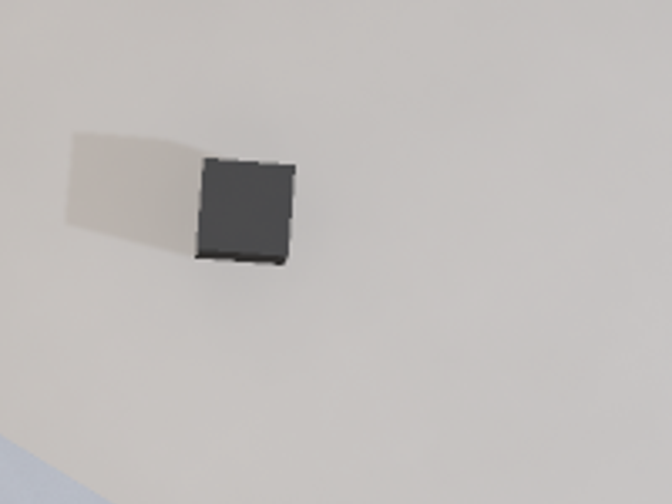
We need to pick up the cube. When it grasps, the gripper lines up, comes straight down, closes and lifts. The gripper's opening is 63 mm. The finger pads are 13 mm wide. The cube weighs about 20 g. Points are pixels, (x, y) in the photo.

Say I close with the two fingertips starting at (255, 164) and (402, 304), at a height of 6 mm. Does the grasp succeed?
No
